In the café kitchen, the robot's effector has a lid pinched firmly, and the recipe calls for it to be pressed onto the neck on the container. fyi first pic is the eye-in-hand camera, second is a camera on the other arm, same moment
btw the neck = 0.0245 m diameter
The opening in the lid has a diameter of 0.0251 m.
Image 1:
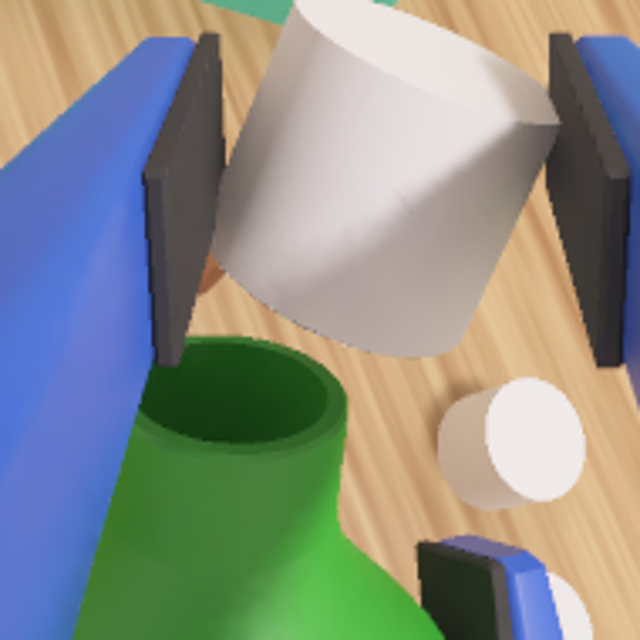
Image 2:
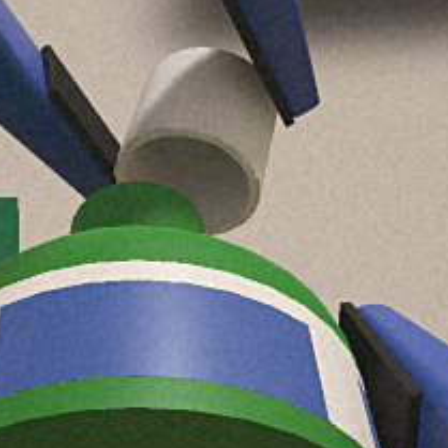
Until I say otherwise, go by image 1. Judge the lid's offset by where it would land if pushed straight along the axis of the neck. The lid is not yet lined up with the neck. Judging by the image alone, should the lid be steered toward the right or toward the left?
Toward the left
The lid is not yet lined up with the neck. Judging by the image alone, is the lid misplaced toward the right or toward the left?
Toward the right
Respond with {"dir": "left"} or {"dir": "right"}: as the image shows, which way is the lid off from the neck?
{"dir": "right"}
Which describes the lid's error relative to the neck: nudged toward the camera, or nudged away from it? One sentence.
It's nudged away from the camera.
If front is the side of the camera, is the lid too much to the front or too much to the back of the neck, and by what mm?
Too much to the back, 2.7 mm.
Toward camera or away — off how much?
2.7 mm away from the camera.
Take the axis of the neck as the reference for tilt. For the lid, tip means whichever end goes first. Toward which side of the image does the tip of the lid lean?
Left
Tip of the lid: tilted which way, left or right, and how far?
16° to the left
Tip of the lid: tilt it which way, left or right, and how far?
16° to the right
